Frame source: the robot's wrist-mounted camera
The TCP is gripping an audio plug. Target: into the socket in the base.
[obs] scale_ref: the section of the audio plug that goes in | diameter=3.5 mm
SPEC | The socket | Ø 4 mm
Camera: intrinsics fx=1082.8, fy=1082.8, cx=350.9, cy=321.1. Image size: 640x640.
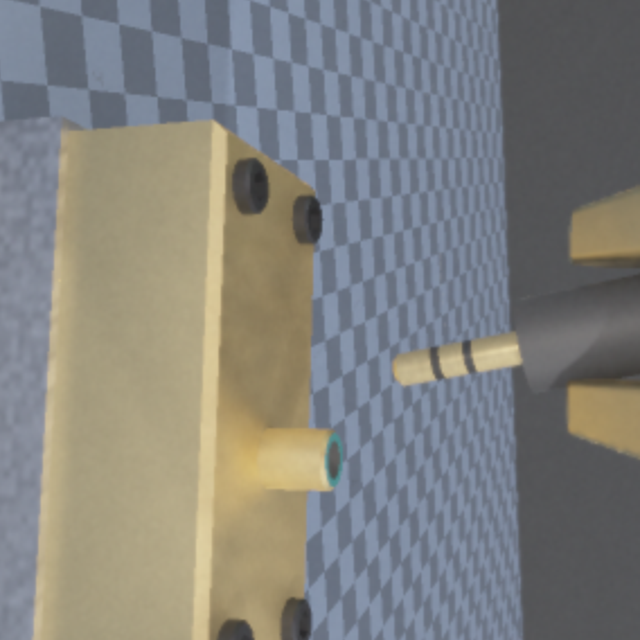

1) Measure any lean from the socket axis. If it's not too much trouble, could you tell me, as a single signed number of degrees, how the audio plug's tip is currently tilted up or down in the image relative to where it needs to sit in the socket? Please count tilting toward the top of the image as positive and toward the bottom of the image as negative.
-10°

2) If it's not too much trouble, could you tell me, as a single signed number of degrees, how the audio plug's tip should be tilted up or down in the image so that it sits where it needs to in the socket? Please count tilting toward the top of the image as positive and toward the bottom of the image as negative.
+10°

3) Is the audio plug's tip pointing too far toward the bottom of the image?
Yes

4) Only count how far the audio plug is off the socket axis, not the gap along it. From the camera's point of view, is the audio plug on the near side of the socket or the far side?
The far side.

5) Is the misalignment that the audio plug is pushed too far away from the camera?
Yes

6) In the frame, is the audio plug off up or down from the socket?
up
